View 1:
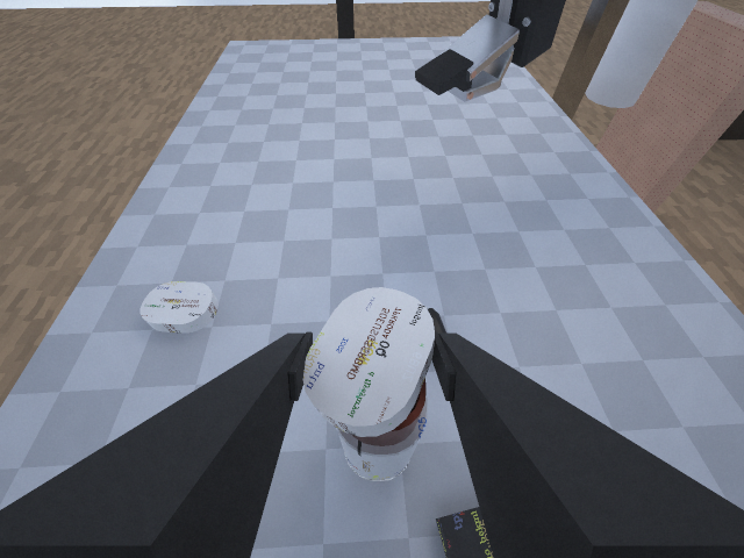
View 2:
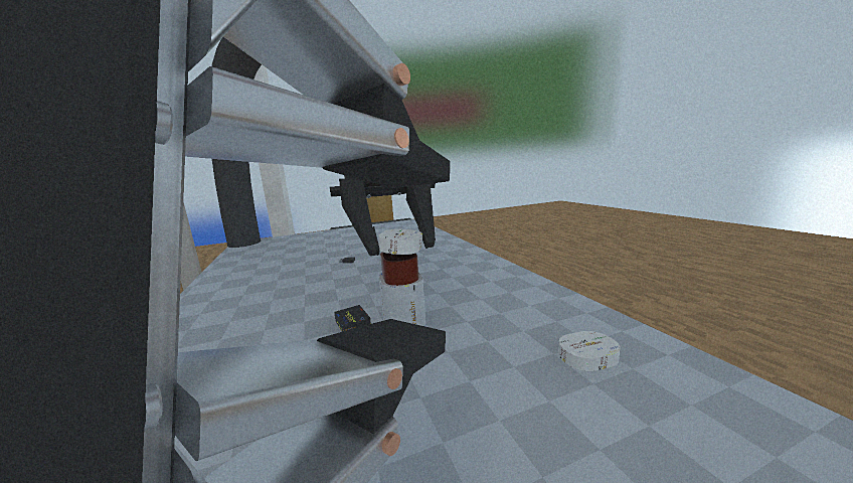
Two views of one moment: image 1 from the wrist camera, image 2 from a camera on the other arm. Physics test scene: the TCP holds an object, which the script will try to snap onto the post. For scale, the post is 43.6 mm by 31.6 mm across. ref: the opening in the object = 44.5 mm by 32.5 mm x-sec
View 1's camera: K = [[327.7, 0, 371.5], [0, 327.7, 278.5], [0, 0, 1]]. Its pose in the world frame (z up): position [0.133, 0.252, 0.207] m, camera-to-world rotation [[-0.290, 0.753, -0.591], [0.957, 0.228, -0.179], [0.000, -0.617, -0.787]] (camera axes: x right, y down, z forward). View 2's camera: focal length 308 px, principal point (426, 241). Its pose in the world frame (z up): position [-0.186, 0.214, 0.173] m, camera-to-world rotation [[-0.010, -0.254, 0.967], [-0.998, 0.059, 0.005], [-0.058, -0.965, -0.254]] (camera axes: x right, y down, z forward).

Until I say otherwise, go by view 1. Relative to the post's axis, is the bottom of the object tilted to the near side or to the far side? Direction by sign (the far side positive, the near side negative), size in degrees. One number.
0
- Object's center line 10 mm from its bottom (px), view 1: (370, 350)
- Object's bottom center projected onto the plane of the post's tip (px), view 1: (373, 370)
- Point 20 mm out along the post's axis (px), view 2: (396, 233)
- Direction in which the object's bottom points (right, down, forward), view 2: [-0.05, 0.97, 0.23]

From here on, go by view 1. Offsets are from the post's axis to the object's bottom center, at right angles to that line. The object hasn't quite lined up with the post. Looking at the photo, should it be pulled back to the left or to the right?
It should be pulled back to the right.

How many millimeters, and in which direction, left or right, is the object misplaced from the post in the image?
2.9 mm, left
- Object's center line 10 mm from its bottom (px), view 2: (401, 236)
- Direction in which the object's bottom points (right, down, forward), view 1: [0.11, 0.62, 0.77]
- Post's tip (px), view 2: (398, 254)
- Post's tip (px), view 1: (381, 368)

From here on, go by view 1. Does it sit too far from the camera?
No.

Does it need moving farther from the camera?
Yes.

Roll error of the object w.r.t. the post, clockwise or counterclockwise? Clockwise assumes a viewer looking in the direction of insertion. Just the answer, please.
Clockwise

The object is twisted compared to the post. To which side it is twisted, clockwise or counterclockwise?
Clockwise
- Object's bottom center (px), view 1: (374, 363)
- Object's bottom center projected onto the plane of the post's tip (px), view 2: (401, 253)
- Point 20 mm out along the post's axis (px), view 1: (383, 343)

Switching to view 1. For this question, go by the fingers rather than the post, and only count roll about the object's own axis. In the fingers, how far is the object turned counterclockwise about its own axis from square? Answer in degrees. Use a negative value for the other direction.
-26
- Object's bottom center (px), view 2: (400, 247)
